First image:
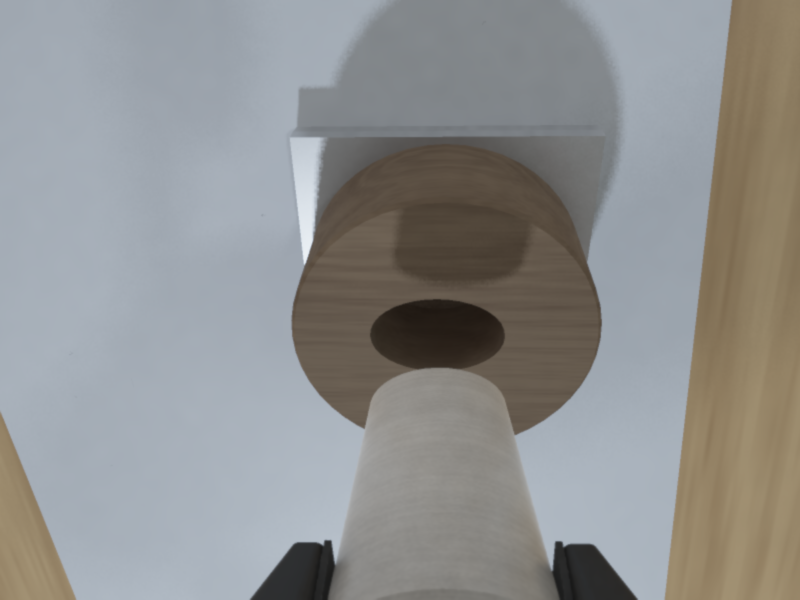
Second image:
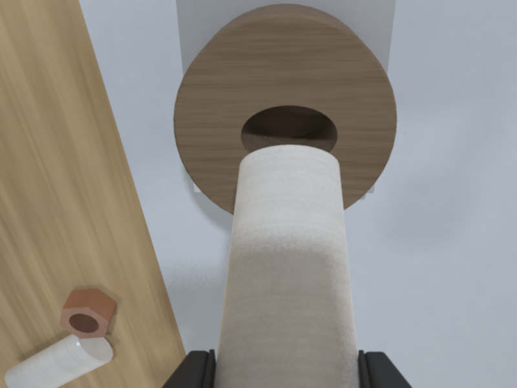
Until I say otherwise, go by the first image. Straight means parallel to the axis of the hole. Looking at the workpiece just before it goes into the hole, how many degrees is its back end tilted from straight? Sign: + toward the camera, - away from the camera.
+20°

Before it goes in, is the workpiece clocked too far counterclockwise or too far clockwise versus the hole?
counterclockwise

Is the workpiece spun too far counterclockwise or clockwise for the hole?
Counterclockwise
